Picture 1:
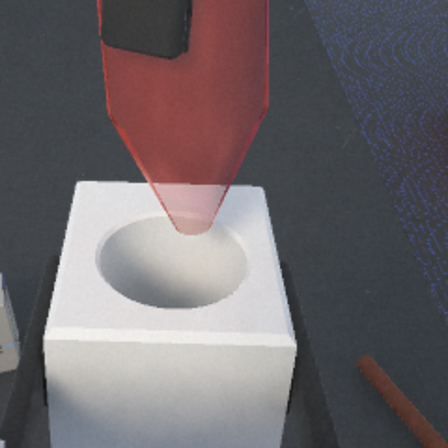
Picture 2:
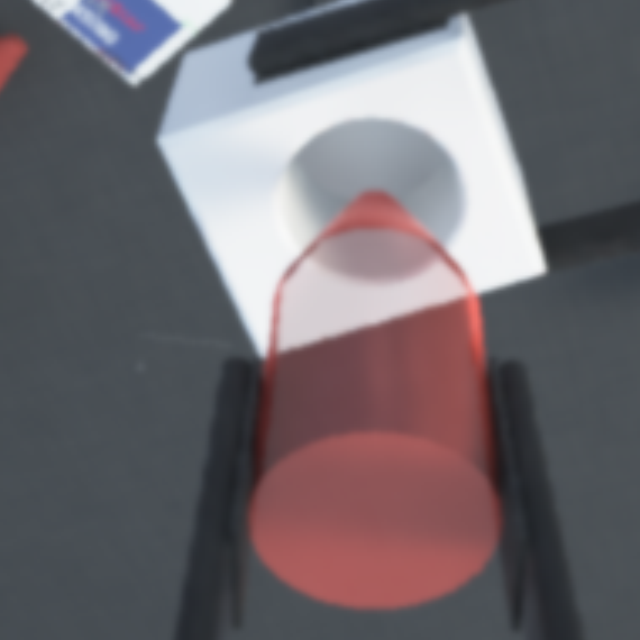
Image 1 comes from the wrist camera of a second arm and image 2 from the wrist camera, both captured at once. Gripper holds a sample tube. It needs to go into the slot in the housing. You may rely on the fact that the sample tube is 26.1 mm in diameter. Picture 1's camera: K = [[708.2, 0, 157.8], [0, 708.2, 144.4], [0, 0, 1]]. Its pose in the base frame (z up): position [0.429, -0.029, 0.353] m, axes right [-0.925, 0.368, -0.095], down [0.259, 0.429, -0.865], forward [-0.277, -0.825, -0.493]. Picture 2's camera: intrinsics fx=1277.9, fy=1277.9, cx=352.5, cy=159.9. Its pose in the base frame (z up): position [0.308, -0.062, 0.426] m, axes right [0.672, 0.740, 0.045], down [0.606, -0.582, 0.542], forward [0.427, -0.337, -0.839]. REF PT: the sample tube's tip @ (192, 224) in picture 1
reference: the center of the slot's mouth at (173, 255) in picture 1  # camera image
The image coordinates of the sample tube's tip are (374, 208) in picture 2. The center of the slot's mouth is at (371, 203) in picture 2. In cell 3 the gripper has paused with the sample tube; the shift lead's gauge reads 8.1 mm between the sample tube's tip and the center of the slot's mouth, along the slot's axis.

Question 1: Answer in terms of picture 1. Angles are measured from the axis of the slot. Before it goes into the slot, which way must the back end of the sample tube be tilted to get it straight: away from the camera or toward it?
The back end must be tilted 2° toward the camera.

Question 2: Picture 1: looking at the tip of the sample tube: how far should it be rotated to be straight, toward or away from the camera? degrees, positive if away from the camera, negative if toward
+2°

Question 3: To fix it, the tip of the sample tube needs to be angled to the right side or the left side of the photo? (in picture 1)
It needs to be angled to the left side.

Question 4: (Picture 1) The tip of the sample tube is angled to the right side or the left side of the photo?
It is angled to the right side.

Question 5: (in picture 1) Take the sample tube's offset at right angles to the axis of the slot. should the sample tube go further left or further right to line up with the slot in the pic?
further left

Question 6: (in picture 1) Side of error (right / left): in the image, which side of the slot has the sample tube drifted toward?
Right
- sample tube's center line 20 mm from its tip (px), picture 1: (188, 123)
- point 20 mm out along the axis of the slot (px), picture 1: (177, 163)
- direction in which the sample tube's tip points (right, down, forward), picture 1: [0.06, 0.89, 0.45]
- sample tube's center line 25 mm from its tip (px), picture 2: (374, 320)
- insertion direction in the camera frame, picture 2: [0.00, -0.45, 0.90]
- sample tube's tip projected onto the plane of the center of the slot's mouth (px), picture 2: (373, 182)
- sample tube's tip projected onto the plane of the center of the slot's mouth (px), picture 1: (190, 260)
